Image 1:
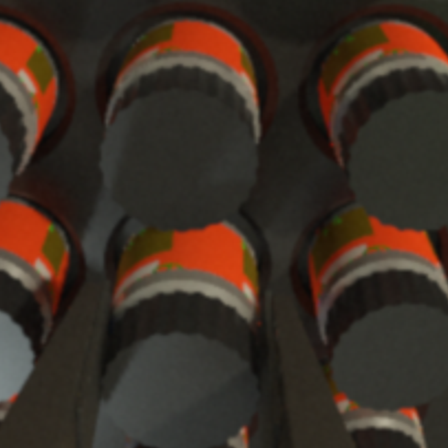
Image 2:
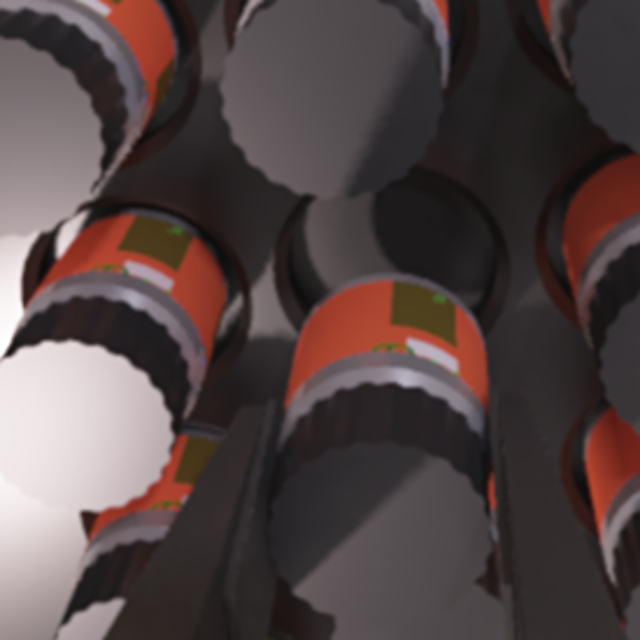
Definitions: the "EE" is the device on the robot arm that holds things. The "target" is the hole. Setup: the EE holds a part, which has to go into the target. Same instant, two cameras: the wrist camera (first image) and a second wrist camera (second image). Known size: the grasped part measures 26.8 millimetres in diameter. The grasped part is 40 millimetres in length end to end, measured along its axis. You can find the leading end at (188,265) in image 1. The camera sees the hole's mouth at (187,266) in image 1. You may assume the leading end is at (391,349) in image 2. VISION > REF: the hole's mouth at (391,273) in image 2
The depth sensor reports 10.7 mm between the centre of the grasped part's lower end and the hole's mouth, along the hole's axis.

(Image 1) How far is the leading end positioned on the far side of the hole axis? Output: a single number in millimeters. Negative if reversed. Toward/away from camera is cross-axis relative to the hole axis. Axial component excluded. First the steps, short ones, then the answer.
Image 1: leading end at (188,265), hole at (187,266)
Image 2: leading end at (391,349), hole at (391,273)
Let g be the gap along the axis, d the offset away from image 1's camera, and s the offset to the right in image 1
s ≈ 0.2 mm
In image 1 it looks -0.3 mm out along the axis: 0.52 g + 0.85 d = -0.3
In image 2 it looks 10.9 mm out along the axis: 0.46 g - 0.88 d + 0.13 s = 10.9
Solving: g = 10.6 mm, d = -6.8 mm
Answer: -6.8
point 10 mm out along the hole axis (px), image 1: (185,292)
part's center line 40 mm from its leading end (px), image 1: (180,394)
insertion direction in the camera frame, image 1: [0.03, -0.33, 0.94]
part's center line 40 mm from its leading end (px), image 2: (379,534)
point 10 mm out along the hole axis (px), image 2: (389,305)
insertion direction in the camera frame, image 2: [0.03, -0.33, 0.94]
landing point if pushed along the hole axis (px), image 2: (394,313)
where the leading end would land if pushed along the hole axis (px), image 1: (190,239)
